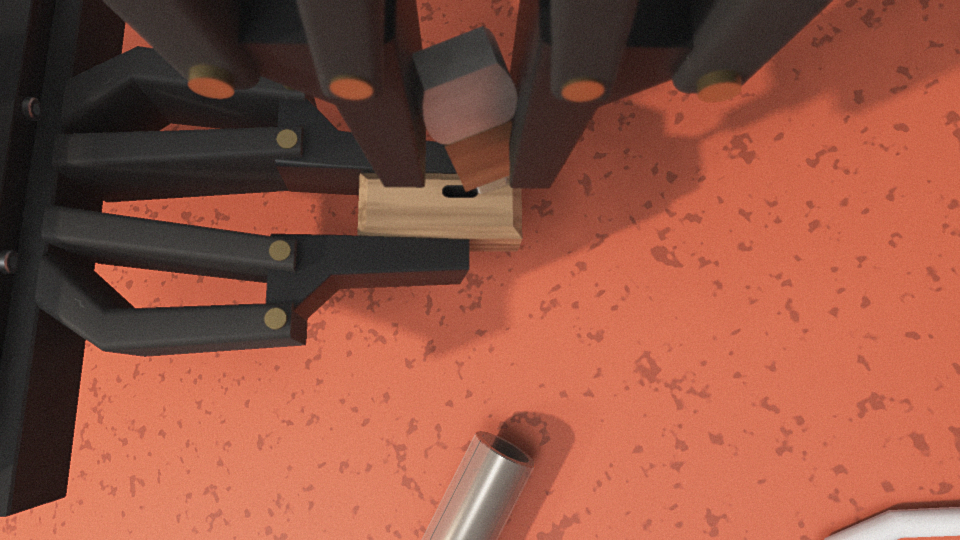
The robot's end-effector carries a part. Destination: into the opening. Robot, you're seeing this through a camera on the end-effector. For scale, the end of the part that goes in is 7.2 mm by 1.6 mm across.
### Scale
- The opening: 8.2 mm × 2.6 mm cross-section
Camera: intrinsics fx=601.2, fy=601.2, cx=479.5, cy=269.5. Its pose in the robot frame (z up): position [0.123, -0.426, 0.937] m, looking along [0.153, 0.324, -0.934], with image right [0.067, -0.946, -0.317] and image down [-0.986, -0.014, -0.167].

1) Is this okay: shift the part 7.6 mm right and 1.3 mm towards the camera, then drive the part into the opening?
No. That move goes the wrong way. Tilt the part's rear end 7 degrees right and 3 degrees away from the camera, pivoting on its tip. Roll it 19 degrees clockwise, as seen from its rear end. Move the part 7.6 mm left and 1.3 mm towards the camera. Then guide it straight in.
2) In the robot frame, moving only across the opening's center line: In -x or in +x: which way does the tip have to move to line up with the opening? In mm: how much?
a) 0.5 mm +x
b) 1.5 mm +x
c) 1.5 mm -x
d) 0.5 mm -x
c
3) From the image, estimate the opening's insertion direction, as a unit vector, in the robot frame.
[-0.04, 0.34, -0.94]
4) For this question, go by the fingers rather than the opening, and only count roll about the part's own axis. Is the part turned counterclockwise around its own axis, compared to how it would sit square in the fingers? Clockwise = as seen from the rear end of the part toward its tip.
Yes
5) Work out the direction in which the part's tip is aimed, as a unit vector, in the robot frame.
[0.01, 0.22, -0.98]
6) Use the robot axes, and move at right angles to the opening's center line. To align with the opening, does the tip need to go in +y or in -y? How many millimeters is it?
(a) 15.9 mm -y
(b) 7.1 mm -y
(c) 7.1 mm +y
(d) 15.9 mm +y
c
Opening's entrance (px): (460, 191)
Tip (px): (492, 186)
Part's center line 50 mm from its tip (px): (465, 95)
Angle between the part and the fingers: 8 degrees
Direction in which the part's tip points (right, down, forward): [0.11, 0.15, 0.98]
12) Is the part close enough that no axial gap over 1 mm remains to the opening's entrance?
Yes
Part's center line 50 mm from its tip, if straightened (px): (506, 80)
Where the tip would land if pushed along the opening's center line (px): (492, 187)
